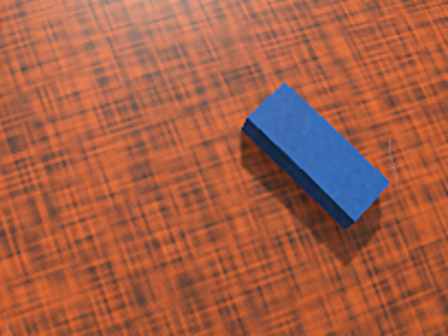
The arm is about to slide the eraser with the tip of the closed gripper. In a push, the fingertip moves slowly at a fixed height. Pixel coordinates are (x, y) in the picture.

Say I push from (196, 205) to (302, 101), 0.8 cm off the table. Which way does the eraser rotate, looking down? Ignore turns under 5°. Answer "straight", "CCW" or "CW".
CW
